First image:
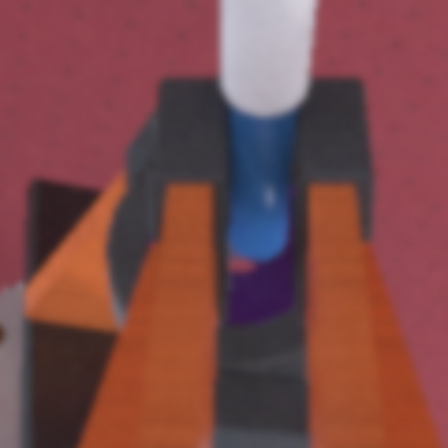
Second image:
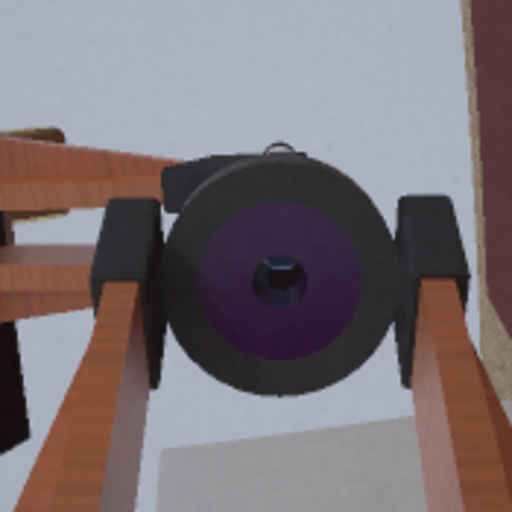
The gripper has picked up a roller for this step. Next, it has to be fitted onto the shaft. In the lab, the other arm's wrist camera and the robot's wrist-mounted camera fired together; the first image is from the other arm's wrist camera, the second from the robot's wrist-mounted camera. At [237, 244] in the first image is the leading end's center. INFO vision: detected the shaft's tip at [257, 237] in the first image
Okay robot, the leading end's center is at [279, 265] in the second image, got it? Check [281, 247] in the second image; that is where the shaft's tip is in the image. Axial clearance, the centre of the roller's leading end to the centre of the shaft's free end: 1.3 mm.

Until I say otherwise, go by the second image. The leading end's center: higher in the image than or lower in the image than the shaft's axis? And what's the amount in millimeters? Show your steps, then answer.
Leading end at [279, 265], shaft at [281, 247]
Gap along the axis ≈ 1.3 mm
Pushed straight on, it lands at [279, 263]
Its miss has a component of 16.2 px down in the image
Scale that way ≈ 6.3 px/mm
Offset = 16.2 / 6.3 = 2.6 mm
=> lower, 2.6 mm

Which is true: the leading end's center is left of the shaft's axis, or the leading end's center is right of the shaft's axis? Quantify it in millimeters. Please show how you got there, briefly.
Leading end at [279, 265], shaft at [281, 247]
Gap along the axis ≈ 1.3 mm
Pushed straight on, it lands at [279, 263]
Its miss has a component of 1.7 px left
Scale that way ≈ 6.44 px/mm
Offset = 1.7 / 6.44 = 0.3 mm
=> left, 0.3 mm
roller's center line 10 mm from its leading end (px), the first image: [236, 278]
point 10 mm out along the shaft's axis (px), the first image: [255, 271]
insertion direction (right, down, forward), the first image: [0.03, -0.58, -0.81]
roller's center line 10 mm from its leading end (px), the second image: [279, 279]
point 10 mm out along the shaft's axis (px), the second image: [281, 260]
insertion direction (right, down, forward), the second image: [0.02, -0.16, 0.99]
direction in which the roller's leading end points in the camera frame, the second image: [0.02, -0.16, 0.99]
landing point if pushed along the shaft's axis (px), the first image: [237, 239]

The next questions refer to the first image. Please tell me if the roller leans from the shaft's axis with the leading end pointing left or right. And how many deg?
0°
